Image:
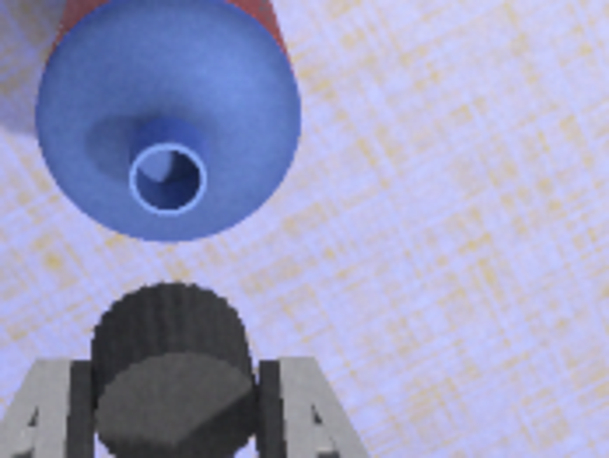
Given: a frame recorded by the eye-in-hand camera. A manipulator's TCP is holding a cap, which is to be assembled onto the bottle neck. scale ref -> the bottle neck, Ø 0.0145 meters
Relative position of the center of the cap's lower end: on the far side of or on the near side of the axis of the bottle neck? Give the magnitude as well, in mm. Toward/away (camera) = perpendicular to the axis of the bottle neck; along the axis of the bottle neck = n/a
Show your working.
Leading end at (168, 345), bottle neck at (167, 180)
Gap along the axis ≈ 67.7 mm
Pushed straight on, it lands at (169, 155)
Its miss has a component of 24.4 px to the near side
Scale that way ≈ 5.17 px/mm
Offset = 24.4 / 5.17 = 4.7 mm
=> 4.7 mm to the near side
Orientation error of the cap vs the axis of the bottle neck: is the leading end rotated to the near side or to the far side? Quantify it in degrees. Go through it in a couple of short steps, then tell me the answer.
Leading end at (168, 345)
10 mm back along its center line: (175, 395)
If it were straight, that would be at (168, 386)
The difference has a component of 10.1 px to the far side
At about 6.95 px/mm, that's 10.1 / 6.95 = 1.5 mm
Its rear end leans asin(1.5 / 10) = 9° that way, so its leading end points to the near side
=> 9° to the near side
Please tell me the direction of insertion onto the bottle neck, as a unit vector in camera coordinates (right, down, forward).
[0.01, -0.49, 0.87]
